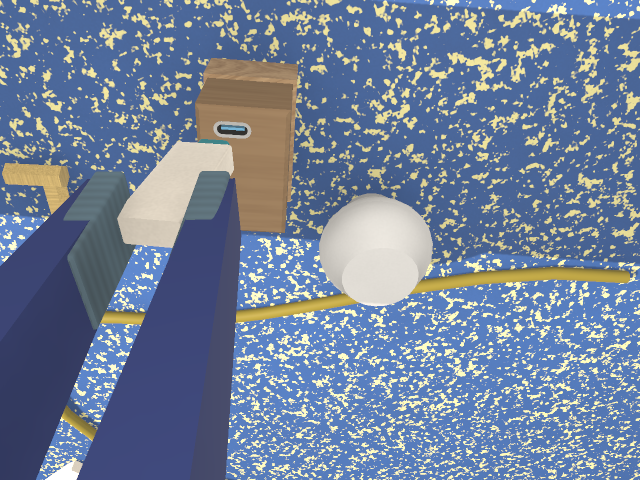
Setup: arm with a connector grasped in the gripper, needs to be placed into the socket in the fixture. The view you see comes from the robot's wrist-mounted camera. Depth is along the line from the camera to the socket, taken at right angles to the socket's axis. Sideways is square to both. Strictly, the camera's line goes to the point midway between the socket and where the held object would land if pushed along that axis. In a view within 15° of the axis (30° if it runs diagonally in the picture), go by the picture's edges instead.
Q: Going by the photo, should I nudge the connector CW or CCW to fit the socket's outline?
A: Nudge it 4° CW.

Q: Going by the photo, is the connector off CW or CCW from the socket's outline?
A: It's off 4° CCW.

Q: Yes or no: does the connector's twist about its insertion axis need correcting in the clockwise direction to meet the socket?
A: Yes

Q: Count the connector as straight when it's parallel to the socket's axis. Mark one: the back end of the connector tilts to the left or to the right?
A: left

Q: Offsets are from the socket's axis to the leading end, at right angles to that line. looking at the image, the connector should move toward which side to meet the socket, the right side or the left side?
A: the right side

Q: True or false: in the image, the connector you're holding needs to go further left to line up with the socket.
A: False
